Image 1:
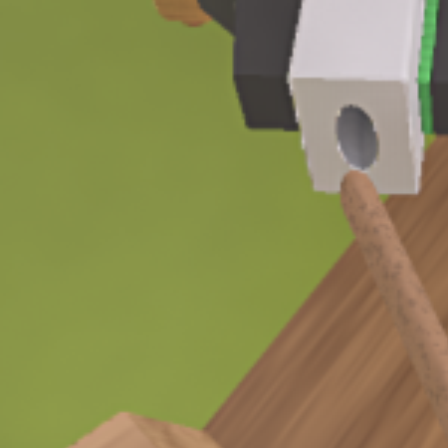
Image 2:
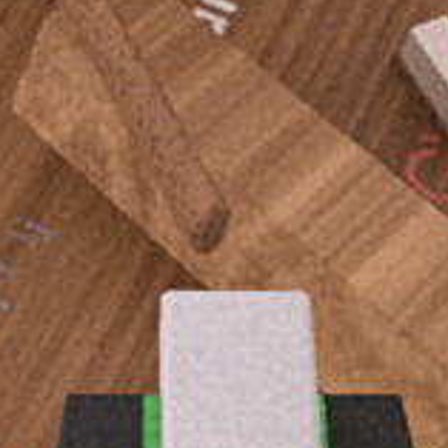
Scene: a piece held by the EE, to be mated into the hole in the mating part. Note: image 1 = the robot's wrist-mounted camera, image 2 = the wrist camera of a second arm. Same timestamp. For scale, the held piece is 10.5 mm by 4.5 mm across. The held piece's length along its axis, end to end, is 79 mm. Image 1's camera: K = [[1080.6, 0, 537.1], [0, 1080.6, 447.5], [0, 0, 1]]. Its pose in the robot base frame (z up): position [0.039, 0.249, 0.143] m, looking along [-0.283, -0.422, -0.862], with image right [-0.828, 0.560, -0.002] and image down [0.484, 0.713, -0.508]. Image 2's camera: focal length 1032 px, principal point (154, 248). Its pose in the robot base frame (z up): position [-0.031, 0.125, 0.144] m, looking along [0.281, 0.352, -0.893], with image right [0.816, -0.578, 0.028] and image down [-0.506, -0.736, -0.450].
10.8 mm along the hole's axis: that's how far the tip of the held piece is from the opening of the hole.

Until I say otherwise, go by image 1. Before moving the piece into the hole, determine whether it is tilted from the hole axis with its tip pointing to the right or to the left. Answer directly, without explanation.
left
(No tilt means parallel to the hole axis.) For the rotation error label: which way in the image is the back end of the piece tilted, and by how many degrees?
Right, 24°
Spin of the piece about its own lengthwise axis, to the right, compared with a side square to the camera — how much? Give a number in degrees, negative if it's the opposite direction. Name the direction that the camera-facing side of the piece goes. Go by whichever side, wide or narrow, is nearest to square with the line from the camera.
6
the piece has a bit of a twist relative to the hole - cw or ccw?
ccw
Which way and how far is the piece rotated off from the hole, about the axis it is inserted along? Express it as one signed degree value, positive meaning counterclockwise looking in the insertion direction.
+5°
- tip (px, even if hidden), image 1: (357, 196)
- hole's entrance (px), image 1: (357, 139)
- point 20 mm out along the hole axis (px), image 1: (339, 265)
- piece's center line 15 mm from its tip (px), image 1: (400, 289)
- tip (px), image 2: (213, 233)
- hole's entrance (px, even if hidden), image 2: (229, 332)
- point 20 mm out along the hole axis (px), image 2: (223, 168)
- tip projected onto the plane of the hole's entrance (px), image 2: (216, 326)
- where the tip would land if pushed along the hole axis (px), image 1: (366, 131)
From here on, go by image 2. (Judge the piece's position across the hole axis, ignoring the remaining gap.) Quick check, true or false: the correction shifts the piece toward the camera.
False
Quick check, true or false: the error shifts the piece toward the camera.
True
